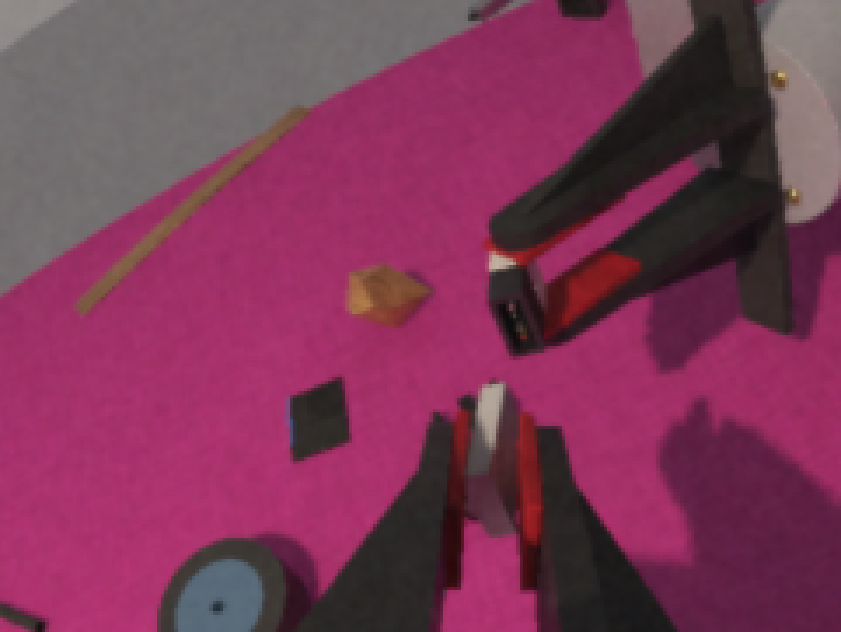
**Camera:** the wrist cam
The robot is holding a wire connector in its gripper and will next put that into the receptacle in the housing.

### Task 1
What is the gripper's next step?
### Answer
Swing the wire connector's rear end 5° to the right and 4° further from the camera, pivoting on its tip. Shift the wire connector 1.6 mm to the right and 4.6 mm further from the camera. Then guide it straight in.

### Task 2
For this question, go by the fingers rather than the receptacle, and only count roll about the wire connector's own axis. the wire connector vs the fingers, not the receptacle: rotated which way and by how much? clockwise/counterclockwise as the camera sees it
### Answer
counterclockwise, 21°

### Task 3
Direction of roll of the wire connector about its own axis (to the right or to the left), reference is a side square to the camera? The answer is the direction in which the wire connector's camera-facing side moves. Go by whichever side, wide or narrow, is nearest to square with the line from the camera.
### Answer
left
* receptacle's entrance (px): (517, 326)
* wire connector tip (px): (505, 411)
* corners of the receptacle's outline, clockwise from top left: (495, 304), (518, 299), (538, 347), (516, 352)
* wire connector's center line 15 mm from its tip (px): (495, 469)
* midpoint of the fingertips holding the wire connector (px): (493, 449)
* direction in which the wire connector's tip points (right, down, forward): [0.18, -0.68, 0.71]
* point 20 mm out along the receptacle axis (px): (514, 392)
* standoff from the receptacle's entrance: 29.8 mm
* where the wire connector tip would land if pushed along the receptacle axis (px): (509, 308)
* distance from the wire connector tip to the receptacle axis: 4.9 mm
